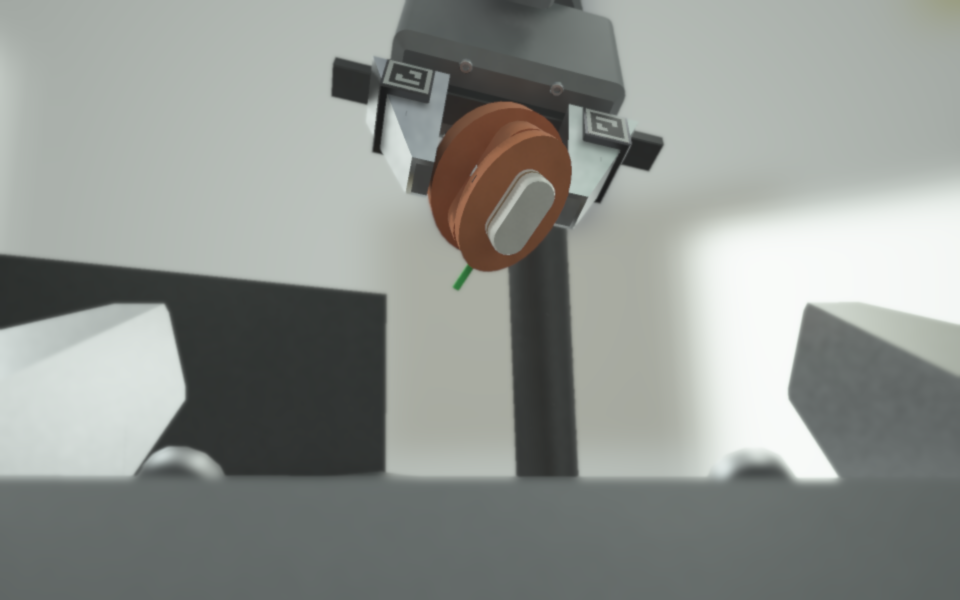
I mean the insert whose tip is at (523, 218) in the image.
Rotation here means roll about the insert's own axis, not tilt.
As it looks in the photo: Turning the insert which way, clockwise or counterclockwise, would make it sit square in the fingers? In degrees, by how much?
Counterclockwise, 20°
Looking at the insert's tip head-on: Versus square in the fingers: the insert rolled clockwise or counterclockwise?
Clockwise
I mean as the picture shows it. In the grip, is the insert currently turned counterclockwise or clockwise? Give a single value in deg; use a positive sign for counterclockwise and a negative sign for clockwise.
-20
